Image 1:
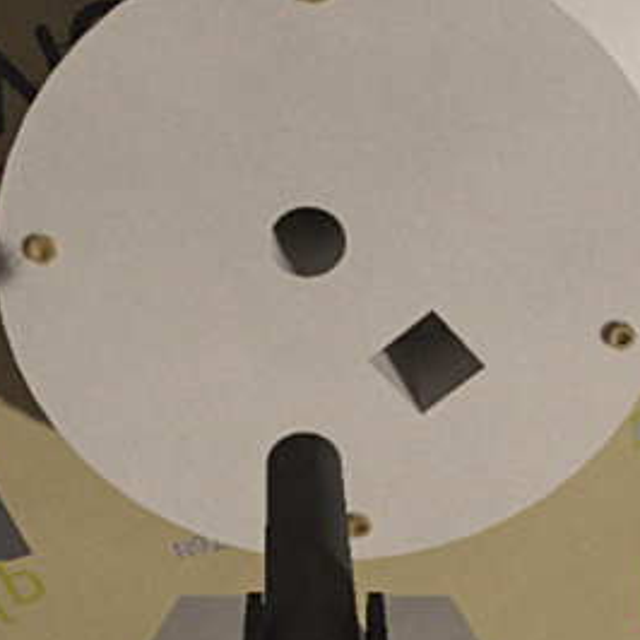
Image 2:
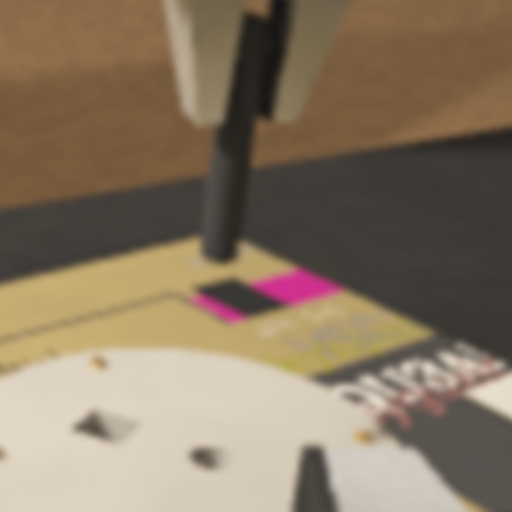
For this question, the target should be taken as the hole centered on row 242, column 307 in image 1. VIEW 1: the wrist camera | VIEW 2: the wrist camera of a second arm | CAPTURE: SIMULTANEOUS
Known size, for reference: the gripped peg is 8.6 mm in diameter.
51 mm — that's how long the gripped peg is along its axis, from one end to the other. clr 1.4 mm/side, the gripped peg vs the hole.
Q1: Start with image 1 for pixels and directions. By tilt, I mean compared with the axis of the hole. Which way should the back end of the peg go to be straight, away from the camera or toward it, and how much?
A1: Away from the camera, 3 degrees.
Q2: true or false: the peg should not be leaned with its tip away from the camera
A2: true
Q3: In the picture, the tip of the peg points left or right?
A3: left
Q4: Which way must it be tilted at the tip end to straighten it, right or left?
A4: right
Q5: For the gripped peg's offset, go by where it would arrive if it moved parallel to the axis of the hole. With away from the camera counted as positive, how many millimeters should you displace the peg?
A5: -10.2 mm
